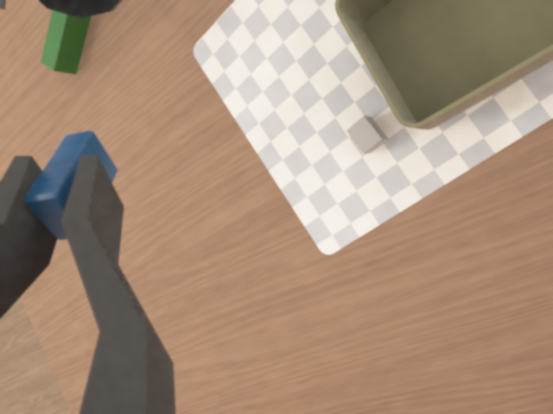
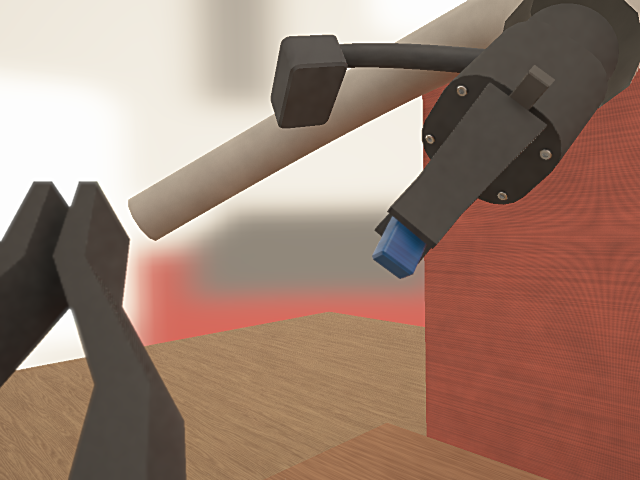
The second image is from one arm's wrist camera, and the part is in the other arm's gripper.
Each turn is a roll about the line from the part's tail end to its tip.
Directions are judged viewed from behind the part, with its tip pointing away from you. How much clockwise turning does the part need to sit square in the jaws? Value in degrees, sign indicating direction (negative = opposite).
14.2
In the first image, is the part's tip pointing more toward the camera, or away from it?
away
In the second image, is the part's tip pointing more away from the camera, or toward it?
toward
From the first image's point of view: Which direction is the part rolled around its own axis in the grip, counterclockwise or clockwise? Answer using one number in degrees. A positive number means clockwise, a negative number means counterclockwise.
-14.2
